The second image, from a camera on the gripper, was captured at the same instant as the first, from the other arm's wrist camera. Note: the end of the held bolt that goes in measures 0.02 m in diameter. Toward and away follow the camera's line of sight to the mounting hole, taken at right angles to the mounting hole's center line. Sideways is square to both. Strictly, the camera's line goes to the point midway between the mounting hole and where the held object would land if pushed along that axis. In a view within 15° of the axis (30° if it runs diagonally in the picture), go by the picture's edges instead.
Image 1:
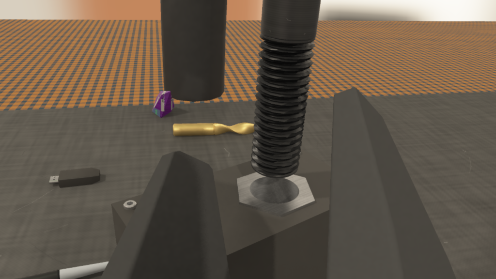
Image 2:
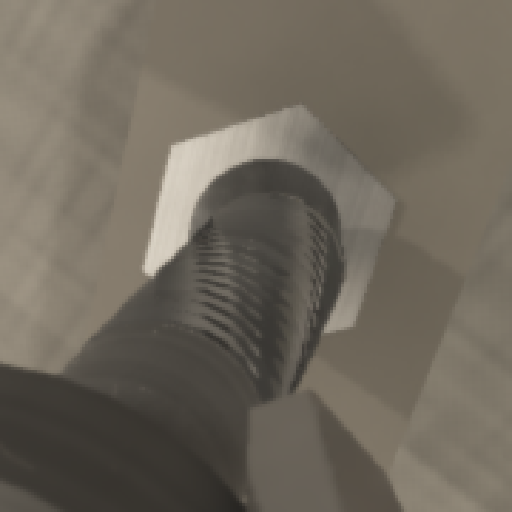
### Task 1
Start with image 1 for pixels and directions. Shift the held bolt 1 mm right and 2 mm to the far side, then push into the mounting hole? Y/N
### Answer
No. That move goes the wrong way. Shift the held bolt 1 mm right and 2 mm to the near side. Then push it straight in.
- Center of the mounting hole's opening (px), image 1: [274, 189]
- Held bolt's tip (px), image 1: [274, 166]
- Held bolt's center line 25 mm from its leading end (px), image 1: [280, 110]
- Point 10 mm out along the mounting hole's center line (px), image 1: [276, 168]
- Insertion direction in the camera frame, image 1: [-0.04, 0.90, 0.44]
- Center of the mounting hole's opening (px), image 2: [263, 237]
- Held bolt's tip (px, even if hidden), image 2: [267, 268]
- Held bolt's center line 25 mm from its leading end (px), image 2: [225, 328]
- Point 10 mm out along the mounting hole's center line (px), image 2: [251, 256]
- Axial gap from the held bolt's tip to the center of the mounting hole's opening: 10 mm
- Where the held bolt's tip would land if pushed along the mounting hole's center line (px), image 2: [277, 248]
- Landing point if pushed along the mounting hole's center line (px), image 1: [272, 185]
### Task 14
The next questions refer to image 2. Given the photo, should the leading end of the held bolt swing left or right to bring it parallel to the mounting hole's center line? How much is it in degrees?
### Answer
1.7 deg left
